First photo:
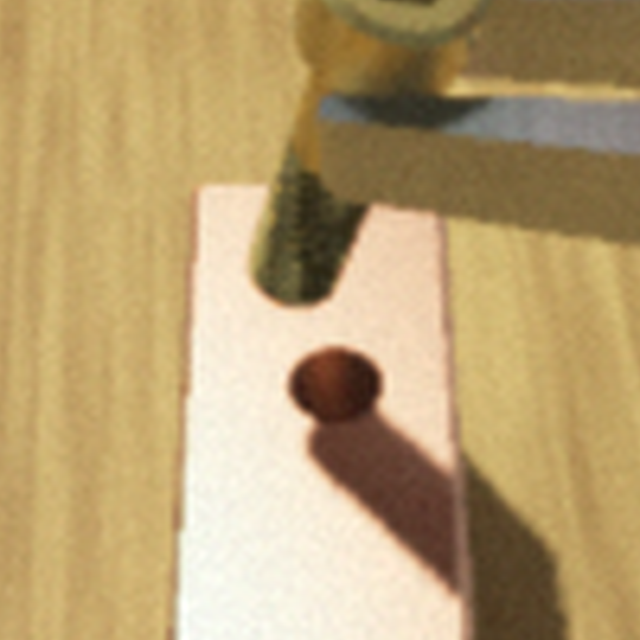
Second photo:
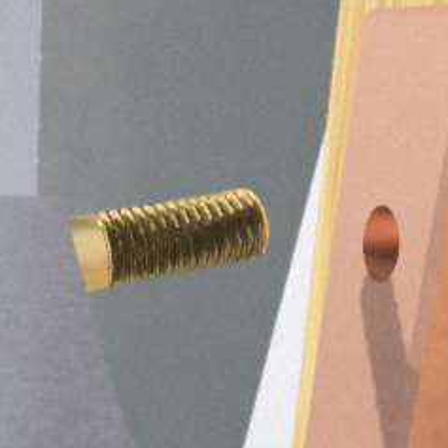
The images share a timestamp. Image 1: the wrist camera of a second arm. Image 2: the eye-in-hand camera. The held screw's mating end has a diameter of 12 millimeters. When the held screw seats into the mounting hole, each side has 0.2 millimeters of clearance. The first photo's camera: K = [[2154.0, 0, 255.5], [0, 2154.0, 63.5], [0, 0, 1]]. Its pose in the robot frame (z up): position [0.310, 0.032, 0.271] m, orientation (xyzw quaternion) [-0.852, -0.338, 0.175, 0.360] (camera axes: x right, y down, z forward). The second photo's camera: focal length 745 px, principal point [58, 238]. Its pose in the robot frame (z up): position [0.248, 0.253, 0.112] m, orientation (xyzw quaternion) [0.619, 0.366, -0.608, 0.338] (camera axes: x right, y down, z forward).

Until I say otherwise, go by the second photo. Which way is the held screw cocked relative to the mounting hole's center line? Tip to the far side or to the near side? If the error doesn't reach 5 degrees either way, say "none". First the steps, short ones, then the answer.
If it were straight, the held screw would be seen about 74° from end-on
It's seen about 62° from end-on
Its tail end leans 74 - 62 = 12° to the near side, so its tip points to the far side
Final answer: Far side

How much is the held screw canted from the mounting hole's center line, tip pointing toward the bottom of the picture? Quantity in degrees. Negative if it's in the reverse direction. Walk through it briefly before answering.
Tip at [250, 223]
20 mm back along its center line: [136, 244]
If it were straight, that would be at [128, 220]
The difference has a component of 23.6 px toward the bottom of the picture
At about 6.25 px/mm, that's 23.6 / 6.25 = 3.8 mm
Its tail end leans asin(3.8 / 20) = 11° that way, so its tip points toward the top of the picture
Final answer: -11

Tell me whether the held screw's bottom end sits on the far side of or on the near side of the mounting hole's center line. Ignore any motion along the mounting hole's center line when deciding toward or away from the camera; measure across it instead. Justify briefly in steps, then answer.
The second photo: tip at [250, 223], mounting hole at [380, 243]
The first photo: tip at [292, 271], mounting hole at [335, 384]
Let g be the gap along the axis, d the offset away from the second photo's camera, and s the offset downward in the second photo
s ≈ -2.7 mm
In the second photo it looks 19.5 mm out along the axis: 0.9 g + 0.43 d = 19.5
In the first photo it looks -4.5 mm across the axis (right is positive): -0.97 d + 0.23 s = -4.5
Solving: g = 19.8 mm, d = 4.0 mm
Final answer: Far side
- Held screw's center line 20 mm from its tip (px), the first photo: [328, 174]
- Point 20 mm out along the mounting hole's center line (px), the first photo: [330, 278]
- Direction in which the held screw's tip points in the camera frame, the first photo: [-0.19, 0.62, 0.76]
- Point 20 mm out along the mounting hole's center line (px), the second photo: [255, 240]
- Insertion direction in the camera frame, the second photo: [1.00, 0.03, 0.03]
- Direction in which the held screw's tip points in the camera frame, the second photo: [0.96, -0.17, 0.23]
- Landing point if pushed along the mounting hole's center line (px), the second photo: [369, 226]
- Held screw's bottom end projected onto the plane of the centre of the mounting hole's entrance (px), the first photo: [299, 375]
